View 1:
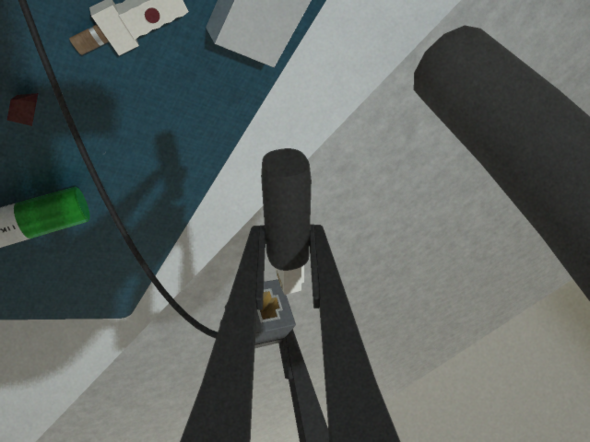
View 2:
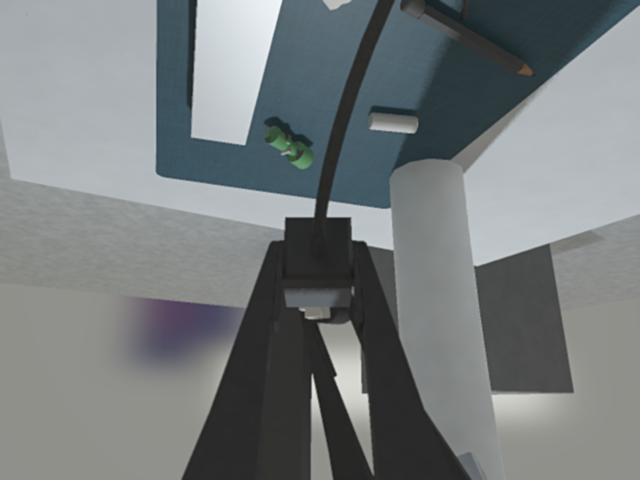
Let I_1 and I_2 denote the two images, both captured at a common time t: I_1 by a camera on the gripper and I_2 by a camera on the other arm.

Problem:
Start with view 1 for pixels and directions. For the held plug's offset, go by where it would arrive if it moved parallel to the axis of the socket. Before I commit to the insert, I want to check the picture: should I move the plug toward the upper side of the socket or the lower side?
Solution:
Move it toward the lower side in the picture.

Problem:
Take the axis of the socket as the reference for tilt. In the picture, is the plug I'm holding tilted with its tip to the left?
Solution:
No

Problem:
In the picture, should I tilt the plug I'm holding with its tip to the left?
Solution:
Yes

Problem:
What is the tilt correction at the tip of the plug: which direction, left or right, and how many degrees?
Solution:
Left, 19.1°

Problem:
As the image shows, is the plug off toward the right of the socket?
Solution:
Yes

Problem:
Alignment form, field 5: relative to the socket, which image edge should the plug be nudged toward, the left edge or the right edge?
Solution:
Left edge

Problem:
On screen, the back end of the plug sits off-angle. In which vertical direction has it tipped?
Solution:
Up

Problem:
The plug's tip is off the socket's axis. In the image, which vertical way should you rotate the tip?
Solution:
Up
